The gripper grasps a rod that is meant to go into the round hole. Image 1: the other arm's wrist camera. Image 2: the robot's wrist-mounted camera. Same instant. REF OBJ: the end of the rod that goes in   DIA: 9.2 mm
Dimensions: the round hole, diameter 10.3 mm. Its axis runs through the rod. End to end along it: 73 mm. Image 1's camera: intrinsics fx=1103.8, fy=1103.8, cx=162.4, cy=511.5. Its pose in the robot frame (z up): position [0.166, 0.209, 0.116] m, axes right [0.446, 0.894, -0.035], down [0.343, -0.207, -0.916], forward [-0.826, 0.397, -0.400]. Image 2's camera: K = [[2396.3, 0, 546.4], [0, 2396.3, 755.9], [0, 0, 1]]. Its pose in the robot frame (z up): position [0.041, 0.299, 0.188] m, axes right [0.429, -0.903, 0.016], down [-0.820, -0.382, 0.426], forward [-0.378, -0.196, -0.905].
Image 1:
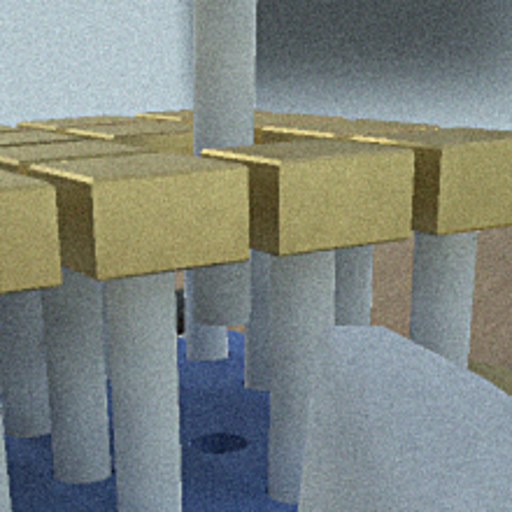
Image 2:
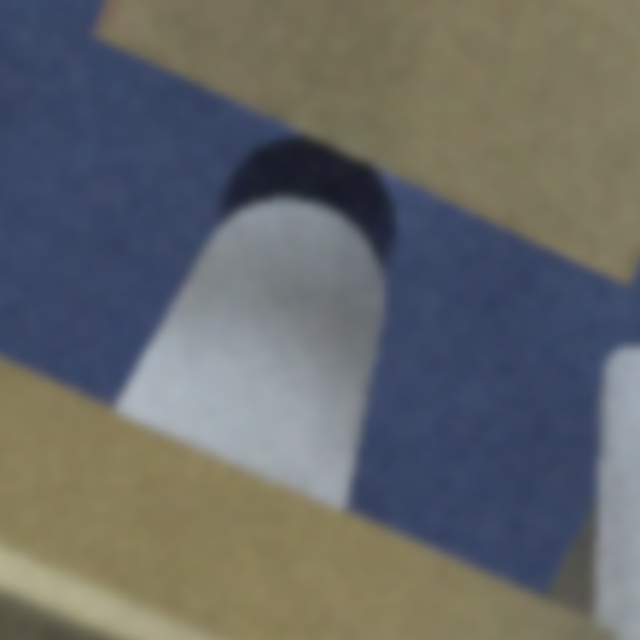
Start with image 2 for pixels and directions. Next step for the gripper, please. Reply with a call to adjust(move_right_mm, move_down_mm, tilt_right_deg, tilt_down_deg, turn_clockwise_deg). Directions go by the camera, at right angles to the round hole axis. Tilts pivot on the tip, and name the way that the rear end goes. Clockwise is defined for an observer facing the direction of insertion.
adjust(-0.9, 1.6, 0, 2, 0)
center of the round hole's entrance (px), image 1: (218, 443)
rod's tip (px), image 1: (221, 318)
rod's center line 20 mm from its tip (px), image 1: (222, 193)
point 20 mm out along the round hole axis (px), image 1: (216, 329)
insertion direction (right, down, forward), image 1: [0.04, 0.92, 0.40]
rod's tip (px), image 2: (289, 296)
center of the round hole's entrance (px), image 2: (307, 226)
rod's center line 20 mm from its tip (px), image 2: (250, 404)
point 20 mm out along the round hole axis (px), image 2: (277, 317)
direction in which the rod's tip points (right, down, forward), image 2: [-0.02, -0.40, 0.92]
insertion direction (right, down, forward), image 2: [-0.02, -0.43, 0.90]
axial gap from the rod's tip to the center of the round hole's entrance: 22 mm
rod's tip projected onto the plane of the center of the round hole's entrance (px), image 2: (321, 198)
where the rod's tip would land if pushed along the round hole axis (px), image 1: (223, 446)
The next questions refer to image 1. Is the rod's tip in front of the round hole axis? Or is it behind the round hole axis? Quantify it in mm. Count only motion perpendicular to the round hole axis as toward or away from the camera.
2 mm in front
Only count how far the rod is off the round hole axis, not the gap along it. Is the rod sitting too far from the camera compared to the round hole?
No
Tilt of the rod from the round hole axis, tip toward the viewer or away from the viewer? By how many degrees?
1° away
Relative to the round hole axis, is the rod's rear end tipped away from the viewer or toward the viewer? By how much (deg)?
1° toward
